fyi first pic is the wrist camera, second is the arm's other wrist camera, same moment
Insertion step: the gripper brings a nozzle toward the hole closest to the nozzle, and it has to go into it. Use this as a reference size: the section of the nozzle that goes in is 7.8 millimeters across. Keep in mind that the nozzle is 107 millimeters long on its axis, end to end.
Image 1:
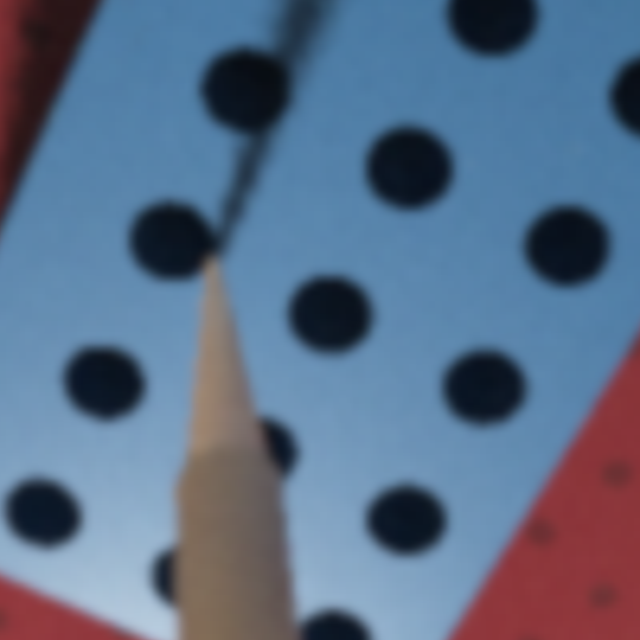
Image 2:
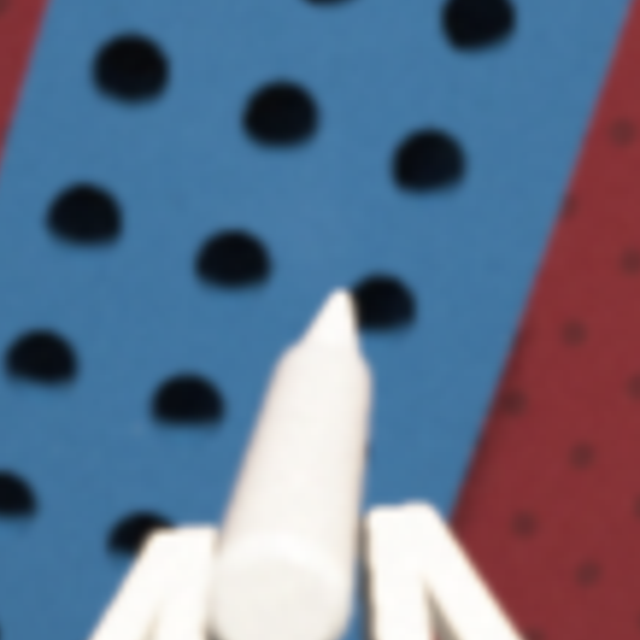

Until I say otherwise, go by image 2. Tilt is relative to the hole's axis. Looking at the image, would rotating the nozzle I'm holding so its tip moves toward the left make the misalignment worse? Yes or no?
No
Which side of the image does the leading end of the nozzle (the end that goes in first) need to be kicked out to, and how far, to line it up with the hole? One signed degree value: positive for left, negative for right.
8°
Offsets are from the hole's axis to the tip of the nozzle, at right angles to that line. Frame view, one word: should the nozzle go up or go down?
down
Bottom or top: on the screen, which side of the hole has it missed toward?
top
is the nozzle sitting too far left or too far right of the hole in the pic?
too far left
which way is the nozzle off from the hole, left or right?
left
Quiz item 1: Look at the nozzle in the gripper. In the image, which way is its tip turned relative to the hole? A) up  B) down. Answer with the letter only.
B
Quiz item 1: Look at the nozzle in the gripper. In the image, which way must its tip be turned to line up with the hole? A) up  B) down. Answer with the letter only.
A
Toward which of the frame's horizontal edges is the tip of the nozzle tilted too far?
Toward the bottom edge
